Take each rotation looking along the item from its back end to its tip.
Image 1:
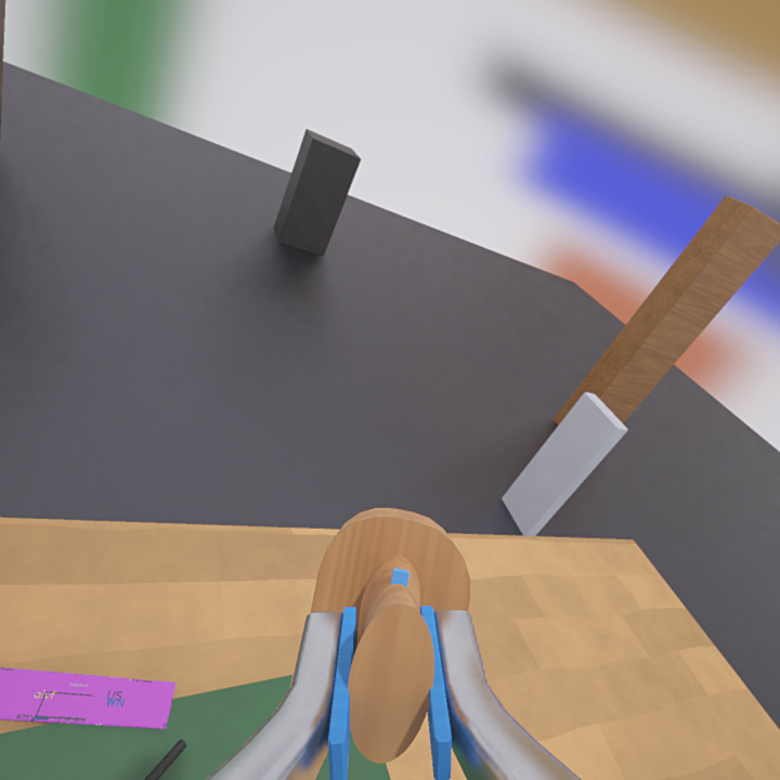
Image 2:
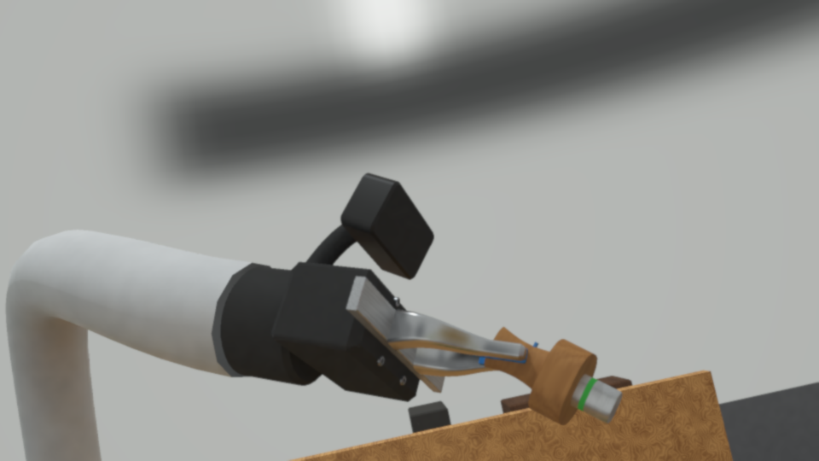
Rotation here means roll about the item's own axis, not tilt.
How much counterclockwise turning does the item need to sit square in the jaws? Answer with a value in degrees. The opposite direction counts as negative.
11
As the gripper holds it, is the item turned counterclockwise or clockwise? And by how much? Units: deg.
Clockwise, 11°
